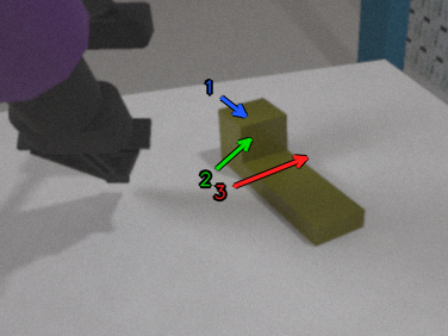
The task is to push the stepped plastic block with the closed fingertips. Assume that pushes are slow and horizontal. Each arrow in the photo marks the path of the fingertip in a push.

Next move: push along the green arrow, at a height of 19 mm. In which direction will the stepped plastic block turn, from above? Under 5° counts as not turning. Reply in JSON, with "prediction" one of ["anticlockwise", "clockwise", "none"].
{"prediction": "clockwise"}
